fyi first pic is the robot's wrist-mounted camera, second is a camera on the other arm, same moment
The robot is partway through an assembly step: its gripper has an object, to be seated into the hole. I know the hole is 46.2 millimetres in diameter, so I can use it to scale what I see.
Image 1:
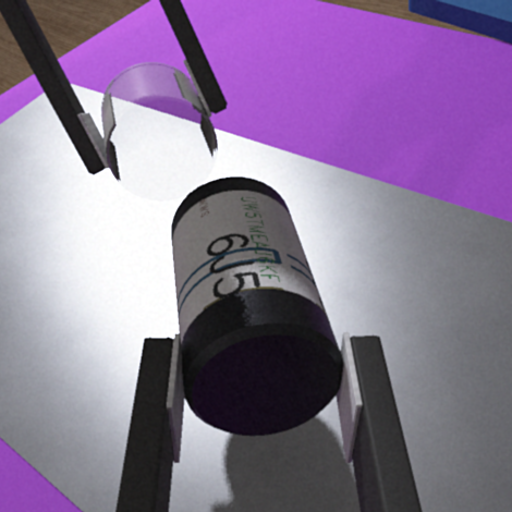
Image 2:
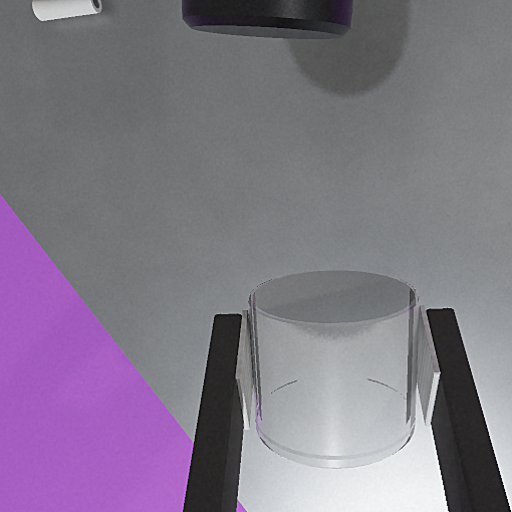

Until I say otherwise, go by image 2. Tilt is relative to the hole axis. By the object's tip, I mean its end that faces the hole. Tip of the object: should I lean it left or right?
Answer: Right.
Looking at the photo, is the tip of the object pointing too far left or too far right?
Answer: It's pointing too far left.
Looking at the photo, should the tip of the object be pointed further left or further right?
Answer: It should be pointed further right.
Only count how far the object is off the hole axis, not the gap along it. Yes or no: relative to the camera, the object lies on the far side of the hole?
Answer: Yes
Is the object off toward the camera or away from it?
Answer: away
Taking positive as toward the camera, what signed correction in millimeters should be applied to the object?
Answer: +2.7 mm
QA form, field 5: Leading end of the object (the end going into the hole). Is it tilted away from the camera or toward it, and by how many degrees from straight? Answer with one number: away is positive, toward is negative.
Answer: 2°
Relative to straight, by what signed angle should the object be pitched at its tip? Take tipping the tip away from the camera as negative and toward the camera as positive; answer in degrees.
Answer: +2°
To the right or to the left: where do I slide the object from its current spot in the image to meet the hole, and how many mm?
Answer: To the right, 15.4 mm
